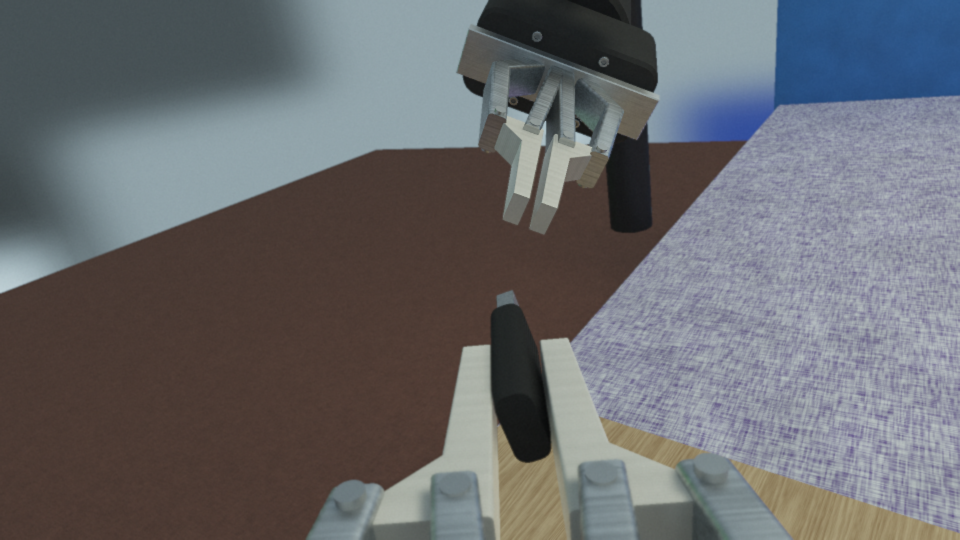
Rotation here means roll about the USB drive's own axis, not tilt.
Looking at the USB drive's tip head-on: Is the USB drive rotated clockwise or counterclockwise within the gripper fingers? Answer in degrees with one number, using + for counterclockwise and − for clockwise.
-15
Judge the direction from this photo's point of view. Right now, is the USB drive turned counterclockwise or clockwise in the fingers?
Counterclockwise
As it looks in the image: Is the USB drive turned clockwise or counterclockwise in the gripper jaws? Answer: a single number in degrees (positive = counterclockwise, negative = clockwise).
15
